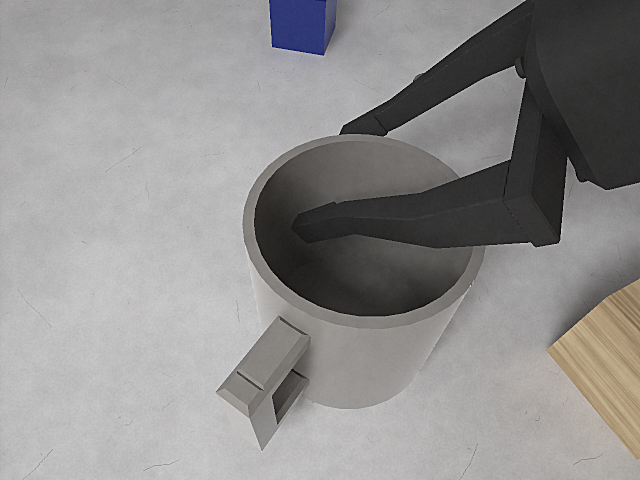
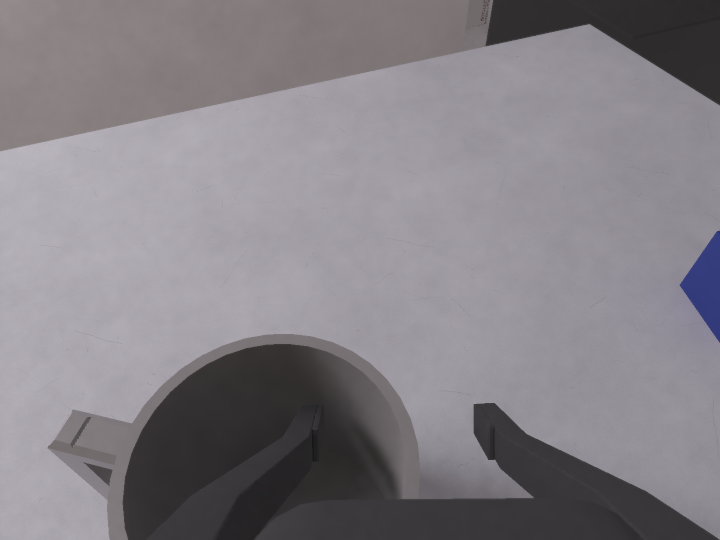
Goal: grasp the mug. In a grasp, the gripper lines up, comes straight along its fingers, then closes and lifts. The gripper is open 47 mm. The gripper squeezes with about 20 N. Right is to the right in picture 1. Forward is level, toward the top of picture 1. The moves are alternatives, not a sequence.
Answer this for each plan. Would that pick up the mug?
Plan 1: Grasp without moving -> Yes.
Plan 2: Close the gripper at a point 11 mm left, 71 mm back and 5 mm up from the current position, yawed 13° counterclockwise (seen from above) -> Yes.
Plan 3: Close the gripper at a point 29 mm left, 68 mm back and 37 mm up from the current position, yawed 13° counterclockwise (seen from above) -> No.
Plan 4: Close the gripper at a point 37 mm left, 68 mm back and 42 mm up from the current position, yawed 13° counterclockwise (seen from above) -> No.
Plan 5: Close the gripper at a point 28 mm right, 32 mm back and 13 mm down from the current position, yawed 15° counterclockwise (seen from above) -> No.
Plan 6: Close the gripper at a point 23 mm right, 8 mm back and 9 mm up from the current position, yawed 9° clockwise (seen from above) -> Yes.
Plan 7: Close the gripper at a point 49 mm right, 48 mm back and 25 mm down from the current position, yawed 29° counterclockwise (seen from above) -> No.
